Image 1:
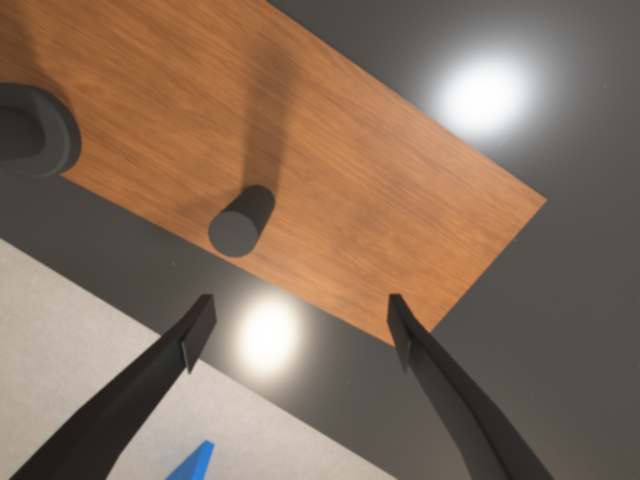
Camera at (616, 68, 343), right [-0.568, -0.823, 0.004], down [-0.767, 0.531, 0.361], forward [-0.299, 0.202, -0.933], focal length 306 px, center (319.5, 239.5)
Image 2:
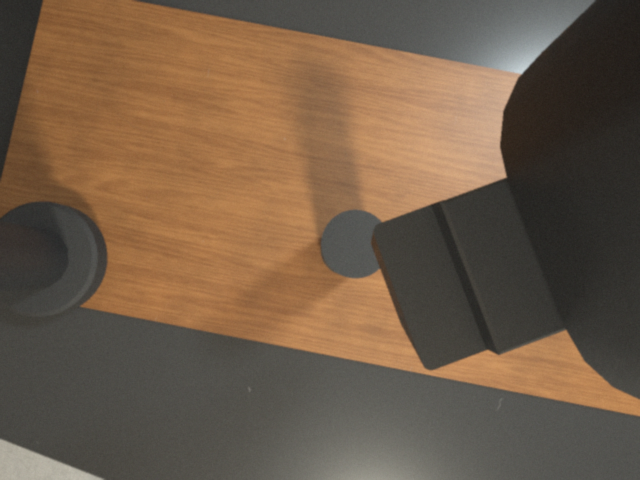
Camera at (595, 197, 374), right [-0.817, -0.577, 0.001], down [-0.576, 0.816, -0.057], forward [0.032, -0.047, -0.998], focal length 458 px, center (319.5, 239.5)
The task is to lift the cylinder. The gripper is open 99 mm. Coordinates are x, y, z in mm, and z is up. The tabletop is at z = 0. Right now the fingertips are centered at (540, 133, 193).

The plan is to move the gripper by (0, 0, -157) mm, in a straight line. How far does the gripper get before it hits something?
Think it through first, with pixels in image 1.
Path of the gripper's tip: (301, 307) to (309, 223)
Height above the table: 193 mm to 36 mm
After 83 mm, a finger hits the cylinder at (246, 255).
Answer: About 83 mm

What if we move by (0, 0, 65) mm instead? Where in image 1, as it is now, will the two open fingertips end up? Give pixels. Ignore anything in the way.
(160, 406) and (424, 406)

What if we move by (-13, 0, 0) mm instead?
(229, 323) and (398, 322)

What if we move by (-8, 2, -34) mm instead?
(236, 289) and (380, 288)

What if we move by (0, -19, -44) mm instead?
(256, 258) and (398, 258)

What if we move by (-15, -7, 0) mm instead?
(241, 320) and (410, 320)

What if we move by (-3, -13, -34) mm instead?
(248, 273) and (396, 273)

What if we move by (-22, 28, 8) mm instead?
(200, 364) and (368, 364)

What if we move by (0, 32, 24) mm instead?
(154, 364) and (345, 363)
